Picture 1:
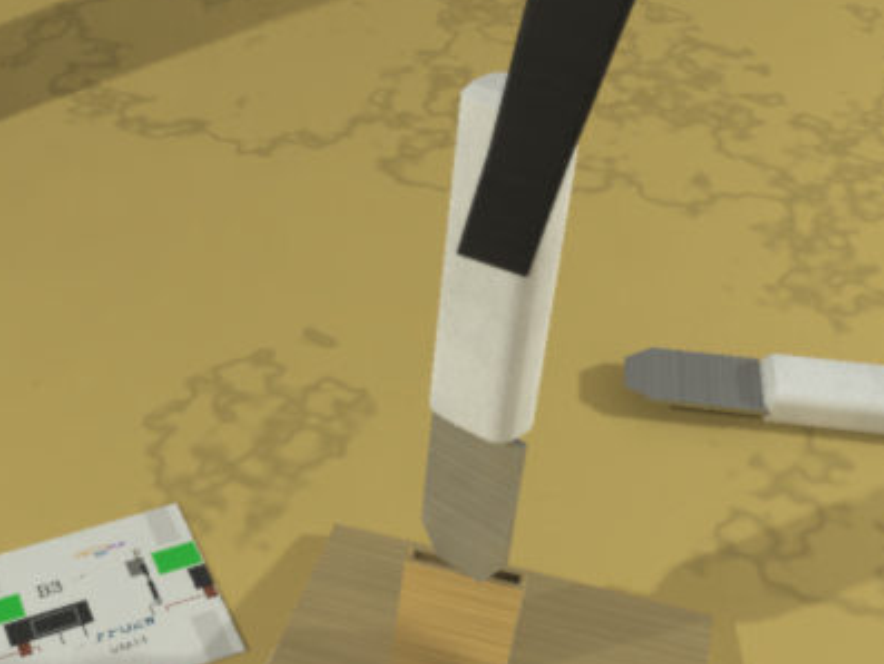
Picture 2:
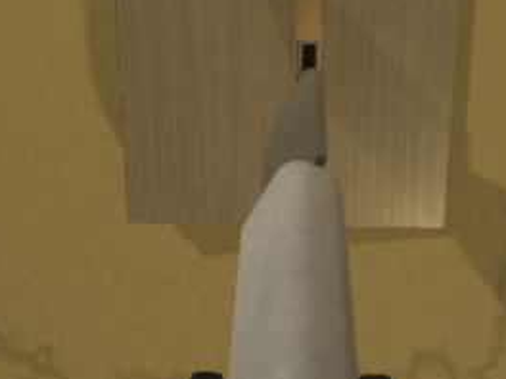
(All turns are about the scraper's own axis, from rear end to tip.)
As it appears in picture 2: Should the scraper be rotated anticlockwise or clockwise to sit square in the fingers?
anticlockwise
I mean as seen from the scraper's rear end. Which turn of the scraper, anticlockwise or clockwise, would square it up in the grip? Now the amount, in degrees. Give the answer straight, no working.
anticlockwise, 28°
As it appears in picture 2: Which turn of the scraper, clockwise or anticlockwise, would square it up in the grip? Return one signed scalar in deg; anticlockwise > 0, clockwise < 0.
+28
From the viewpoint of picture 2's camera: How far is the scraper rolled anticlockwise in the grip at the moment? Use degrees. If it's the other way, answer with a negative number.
-28
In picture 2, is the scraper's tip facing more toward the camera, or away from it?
away
